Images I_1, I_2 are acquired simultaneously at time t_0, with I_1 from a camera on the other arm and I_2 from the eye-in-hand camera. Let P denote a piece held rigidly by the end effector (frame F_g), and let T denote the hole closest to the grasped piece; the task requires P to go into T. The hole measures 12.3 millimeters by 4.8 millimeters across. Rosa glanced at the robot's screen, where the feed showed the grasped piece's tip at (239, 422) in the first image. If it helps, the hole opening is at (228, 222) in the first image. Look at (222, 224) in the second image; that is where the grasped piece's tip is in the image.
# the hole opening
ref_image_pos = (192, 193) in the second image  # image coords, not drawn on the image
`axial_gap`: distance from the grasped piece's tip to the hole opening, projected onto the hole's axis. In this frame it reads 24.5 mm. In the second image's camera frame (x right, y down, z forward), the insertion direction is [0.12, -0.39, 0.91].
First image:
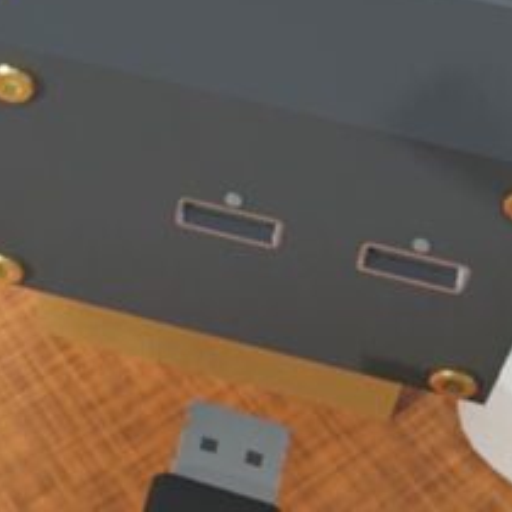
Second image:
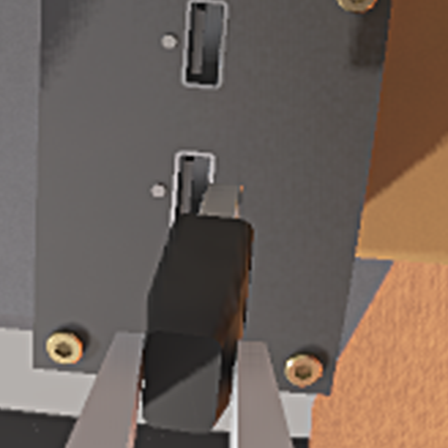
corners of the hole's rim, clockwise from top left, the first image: (183, 200), (278, 223), (273, 245), (179, 222)
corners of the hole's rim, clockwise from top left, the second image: (179, 154), (211, 157), (204, 230), (173, 227)
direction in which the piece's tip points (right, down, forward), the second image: [0.23, -0.43, 0.87]
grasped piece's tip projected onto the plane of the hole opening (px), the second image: (223, 156)
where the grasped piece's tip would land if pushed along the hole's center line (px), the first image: (272, 253)
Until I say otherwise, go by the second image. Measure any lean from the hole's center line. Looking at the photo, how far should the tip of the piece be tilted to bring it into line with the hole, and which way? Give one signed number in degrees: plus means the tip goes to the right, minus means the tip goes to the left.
-6°
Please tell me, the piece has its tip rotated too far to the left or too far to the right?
Too far to the right.
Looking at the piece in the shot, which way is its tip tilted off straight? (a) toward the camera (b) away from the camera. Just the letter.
a
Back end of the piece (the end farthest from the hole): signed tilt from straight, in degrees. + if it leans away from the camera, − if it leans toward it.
3°
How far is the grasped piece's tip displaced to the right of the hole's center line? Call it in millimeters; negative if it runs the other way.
4
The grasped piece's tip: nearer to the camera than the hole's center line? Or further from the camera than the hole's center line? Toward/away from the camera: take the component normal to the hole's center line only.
nearer
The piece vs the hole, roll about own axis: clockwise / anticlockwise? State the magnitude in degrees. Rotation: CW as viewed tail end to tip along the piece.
1° anticlockwise
